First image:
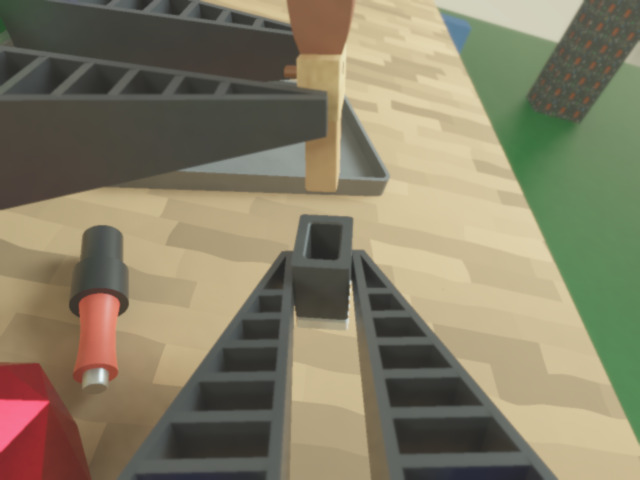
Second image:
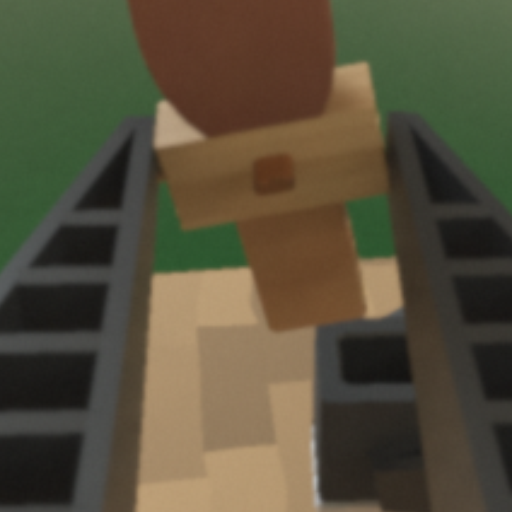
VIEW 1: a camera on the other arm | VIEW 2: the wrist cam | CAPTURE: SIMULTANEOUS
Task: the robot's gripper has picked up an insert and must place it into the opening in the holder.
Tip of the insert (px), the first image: [323, 181]
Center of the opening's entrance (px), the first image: [323, 239]
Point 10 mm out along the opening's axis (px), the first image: [323, 214]
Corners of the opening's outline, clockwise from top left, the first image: [310, 221], [341, 223], [338, 259], [304, 257]
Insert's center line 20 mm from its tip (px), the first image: [323, 115]
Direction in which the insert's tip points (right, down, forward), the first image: [0.00, 0.85, 0.52]
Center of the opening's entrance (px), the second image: [390, 357]
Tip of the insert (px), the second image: [316, 304]
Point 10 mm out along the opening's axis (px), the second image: [394, 310]
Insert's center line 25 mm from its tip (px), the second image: [281, 175]
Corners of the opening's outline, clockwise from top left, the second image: [338, 334], [435, 332], [445, 380], [343, 382]
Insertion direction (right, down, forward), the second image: [0.00, 0.84, 0.55]
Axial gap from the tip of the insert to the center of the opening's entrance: 13 mm
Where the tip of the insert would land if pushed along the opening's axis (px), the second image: [315, 363]
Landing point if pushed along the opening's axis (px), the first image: [323, 214]

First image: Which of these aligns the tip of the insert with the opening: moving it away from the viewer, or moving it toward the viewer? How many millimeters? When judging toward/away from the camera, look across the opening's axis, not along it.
Toward, 12 mm

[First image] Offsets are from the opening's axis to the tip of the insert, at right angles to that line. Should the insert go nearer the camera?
Yes

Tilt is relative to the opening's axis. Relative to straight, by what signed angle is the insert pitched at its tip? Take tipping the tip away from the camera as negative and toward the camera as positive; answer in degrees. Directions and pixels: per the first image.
+12.1°

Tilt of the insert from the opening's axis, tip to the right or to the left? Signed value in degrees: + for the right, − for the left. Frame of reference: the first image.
-1.1
